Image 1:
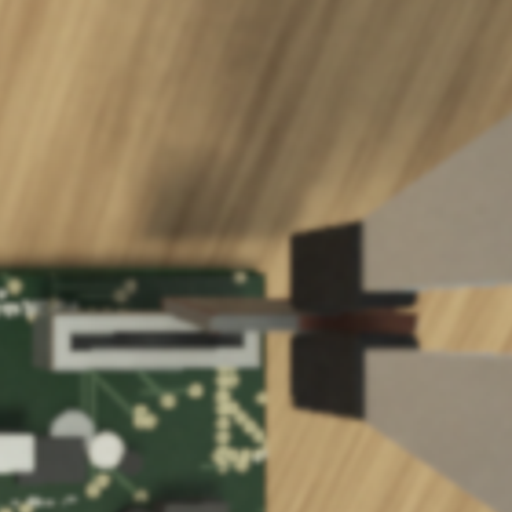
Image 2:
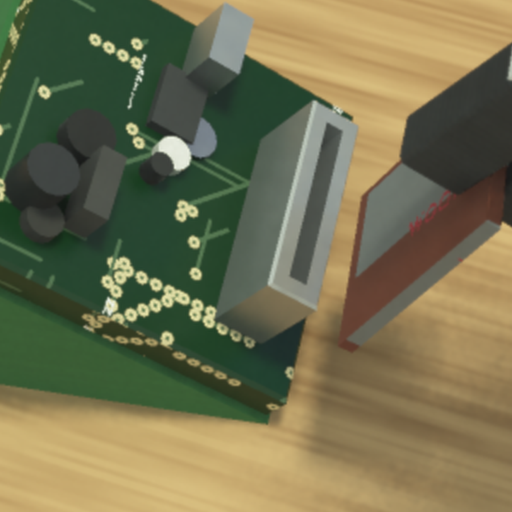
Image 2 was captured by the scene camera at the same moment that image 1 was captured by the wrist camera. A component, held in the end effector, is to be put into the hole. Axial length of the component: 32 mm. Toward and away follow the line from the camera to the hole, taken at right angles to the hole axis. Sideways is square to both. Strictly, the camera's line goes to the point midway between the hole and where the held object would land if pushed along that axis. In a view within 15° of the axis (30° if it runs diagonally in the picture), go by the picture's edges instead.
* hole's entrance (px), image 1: (159, 340)
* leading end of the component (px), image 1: (250, 305)
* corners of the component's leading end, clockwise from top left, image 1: (162, 297), (336, 297), (336, 313), (162, 313)
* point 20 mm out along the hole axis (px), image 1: (204, 344)
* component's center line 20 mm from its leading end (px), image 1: (289, 315)
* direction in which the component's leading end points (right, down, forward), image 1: [-0.20, -0.06, 0.98]
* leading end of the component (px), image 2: (356, 273)
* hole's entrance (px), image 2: (316, 201)
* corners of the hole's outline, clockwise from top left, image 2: (326, 121), (342, 131), (306, 285), (289, 276)
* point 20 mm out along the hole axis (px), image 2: (405, 141)
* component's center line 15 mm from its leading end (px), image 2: (421, 215)
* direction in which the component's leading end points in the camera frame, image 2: [-0.56, 0.45, 0.70]
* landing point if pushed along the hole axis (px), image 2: (330, 288)
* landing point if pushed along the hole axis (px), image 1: (236, 305)
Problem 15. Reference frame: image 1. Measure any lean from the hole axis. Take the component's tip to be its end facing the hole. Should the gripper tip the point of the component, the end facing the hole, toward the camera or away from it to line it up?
Toward the camera
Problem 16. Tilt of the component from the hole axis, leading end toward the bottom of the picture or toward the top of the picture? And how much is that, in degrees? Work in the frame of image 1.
4 degrees up
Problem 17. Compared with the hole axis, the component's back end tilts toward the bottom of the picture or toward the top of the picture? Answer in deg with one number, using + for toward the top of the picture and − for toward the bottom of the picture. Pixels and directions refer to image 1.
-4
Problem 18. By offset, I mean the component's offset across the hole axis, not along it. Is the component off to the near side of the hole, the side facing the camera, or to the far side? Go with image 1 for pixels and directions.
far
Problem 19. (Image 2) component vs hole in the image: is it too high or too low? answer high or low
low
